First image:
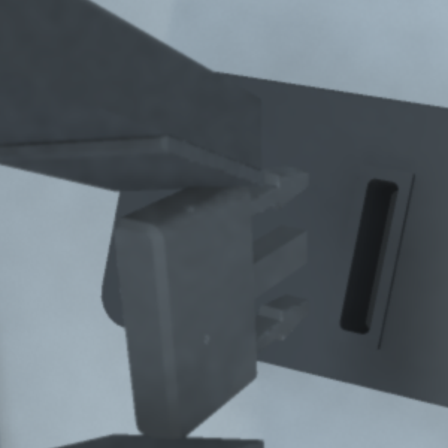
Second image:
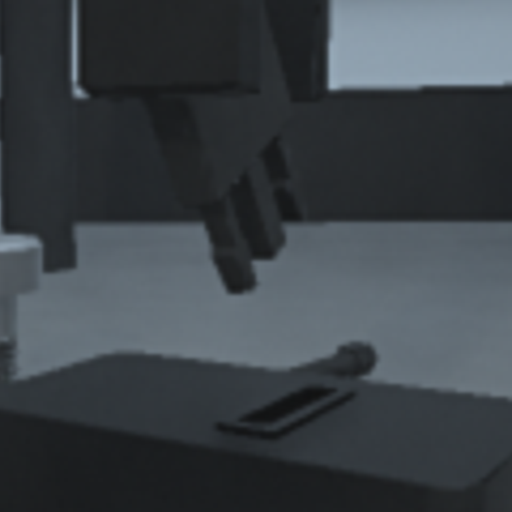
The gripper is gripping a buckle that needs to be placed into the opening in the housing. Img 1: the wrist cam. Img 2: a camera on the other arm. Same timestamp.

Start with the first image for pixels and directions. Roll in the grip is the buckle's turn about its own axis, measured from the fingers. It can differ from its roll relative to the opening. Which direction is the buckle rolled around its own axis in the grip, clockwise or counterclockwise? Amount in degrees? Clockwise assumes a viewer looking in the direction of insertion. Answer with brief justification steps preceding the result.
Across its leading end, its midline runs from (294, 168) to (296, 311)
Square in the fingers, that would run from (278, 167) to (312, 313)
So it's rolled about 14° clockwise
Answer: Clockwise, 14°
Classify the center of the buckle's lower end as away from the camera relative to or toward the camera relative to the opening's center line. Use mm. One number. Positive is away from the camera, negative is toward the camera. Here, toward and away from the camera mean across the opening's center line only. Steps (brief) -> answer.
The first image: leading end at (295, 242), opening at (368, 256)
The second image: leading end at (269, 253), opening at (290, 404)
Let g be the gap along the axis, d the offset away from the first image's camera, and s the offset downward in the first image
s ≈ 0.2 mm
In the first image it looks 12.3 mm out along the axis: 0.3 g + 0.95 d = 12.3
In the second image it looks 26.0 mm out along the axis: 0.97 g + 0.11 d - 0.23 s = 26.0
Solving: g = 26.3 mm, d = 4.6 mm
Answer: 4.6
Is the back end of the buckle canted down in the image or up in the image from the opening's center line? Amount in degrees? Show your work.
Leading end at (295, 242)
30 mm back along its center line: (183, 315)
If it were straight, that would be at (211, 225)
The difference has a component of 95.1 px down in the image
At about 7.39 px/mm, that's 95.1 / 7.39 = 12.9 mm
Its back end leans asin(12.9 / 30) = 25° that way, so its leading end points up in the image
Answer: Down, 25°
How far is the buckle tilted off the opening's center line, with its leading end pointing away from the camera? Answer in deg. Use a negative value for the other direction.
-7
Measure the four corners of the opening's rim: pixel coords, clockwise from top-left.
(368, 177), (399, 183), (368, 336), (338, 329)
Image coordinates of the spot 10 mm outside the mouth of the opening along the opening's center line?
(352, 253)
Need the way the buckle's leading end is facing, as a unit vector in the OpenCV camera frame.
[0.41, -0.40, 0.82]
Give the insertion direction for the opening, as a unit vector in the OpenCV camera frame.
[0.25, 0.00, 0.97]
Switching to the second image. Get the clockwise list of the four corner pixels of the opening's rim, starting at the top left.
(233, 420), (309, 385), (341, 389), (268, 426)
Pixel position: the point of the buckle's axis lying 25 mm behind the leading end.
(227, 119)
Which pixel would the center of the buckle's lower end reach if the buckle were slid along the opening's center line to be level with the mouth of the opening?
(265, 401)
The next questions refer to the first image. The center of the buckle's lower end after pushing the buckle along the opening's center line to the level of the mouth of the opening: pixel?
(346, 253)
